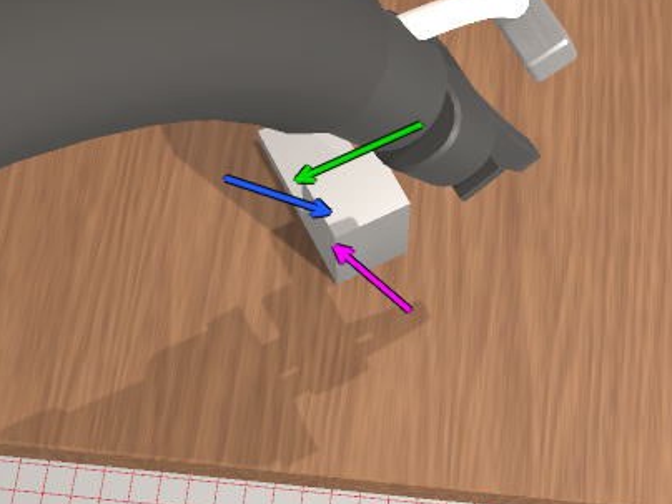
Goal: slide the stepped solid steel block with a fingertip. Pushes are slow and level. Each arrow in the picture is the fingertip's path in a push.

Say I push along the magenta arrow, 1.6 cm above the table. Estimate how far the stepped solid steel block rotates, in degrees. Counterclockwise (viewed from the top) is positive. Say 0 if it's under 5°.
-20
